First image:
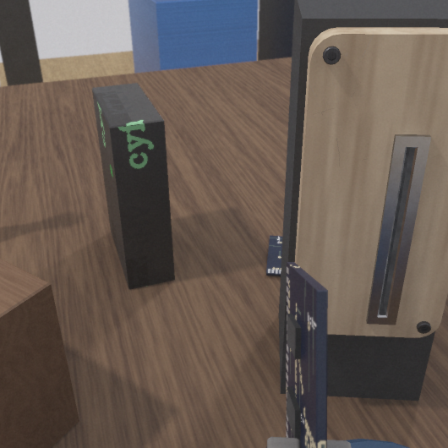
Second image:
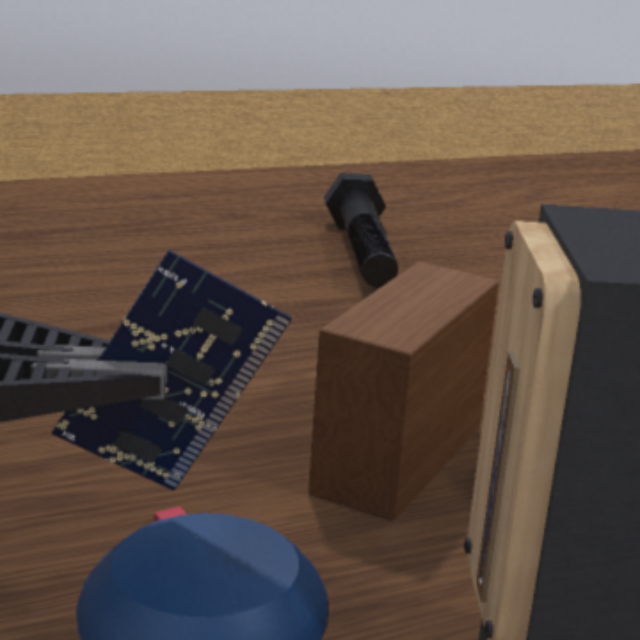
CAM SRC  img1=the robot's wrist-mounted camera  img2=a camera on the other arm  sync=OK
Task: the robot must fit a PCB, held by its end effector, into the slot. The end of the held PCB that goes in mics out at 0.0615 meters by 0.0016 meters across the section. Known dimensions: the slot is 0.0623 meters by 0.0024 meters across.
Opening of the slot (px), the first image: (395, 239)
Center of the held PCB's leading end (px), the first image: (289, 408)
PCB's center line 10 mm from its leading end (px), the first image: (296, 428)
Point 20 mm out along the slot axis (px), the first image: (409, 278)
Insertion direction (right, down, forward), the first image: [0.08, -0.49, 0.87]
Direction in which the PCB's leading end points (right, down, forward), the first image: [0.00, 0.00, 1.00]
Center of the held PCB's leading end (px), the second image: (231, 406)
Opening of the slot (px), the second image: (494, 481)
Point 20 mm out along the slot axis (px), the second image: (417, 479)
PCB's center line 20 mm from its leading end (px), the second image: (167, 373)
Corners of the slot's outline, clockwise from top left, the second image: (508, 372), (510, 376), (481, 582), (479, 577)
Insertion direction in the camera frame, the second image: [0.98, 0.04, 0.17]
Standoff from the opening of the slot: 68 mm
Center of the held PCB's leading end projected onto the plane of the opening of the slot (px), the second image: (475, 415)
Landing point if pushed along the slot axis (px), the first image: (282, 233)
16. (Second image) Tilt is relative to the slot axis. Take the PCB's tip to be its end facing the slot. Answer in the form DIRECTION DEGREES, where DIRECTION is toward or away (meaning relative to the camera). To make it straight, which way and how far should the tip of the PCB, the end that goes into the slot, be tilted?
toward 19
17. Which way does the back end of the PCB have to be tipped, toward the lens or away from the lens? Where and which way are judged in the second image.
Away from the lens
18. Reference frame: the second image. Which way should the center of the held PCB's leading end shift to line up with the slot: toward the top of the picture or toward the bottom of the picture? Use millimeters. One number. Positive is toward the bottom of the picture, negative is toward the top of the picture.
18
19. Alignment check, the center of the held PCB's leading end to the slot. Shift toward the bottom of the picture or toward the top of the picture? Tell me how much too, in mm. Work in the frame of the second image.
18 mm down
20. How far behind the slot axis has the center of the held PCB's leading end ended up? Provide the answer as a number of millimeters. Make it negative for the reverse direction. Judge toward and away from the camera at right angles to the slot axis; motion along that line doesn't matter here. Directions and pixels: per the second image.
31
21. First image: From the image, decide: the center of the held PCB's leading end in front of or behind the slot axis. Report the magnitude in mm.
10 mm in front
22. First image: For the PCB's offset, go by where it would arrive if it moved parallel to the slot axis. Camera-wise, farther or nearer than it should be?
Nearer
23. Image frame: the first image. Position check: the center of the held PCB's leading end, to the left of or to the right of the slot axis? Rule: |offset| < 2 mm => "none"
Left
